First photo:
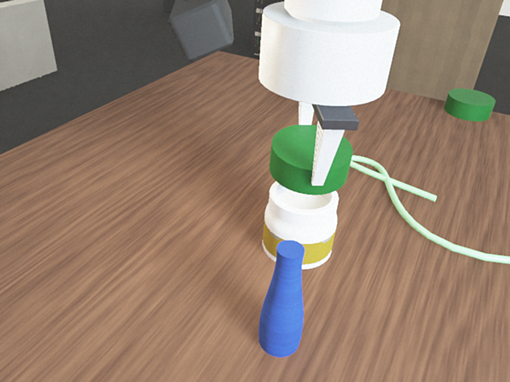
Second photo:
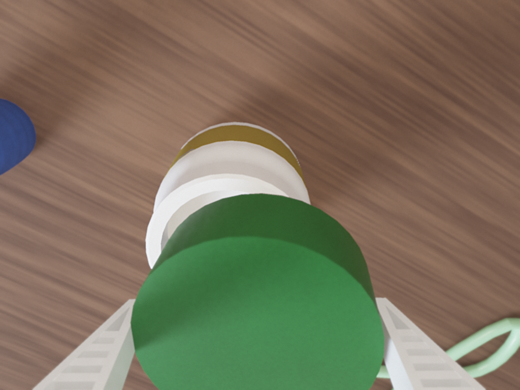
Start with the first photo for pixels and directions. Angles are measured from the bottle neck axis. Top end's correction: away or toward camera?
away

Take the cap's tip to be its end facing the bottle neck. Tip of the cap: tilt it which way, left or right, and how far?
2° to the right

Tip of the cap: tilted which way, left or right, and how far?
2° to the left

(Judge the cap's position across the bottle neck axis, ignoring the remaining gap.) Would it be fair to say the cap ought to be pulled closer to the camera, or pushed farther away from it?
pulled
